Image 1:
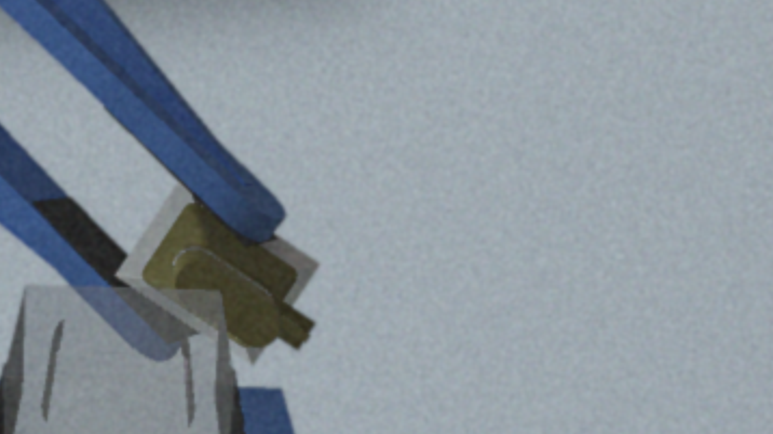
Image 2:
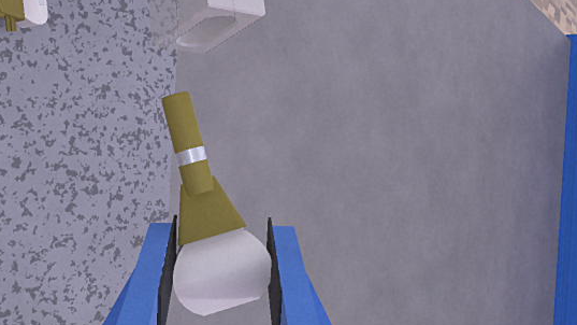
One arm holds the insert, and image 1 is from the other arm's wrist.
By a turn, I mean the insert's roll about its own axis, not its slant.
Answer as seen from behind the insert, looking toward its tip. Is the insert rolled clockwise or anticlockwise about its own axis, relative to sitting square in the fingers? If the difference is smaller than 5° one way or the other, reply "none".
none
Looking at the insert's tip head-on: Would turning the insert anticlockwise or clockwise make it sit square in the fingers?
clockwise
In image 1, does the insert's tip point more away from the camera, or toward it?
toward
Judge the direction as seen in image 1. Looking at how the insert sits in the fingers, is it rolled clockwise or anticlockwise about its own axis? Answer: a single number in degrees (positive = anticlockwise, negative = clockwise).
+3
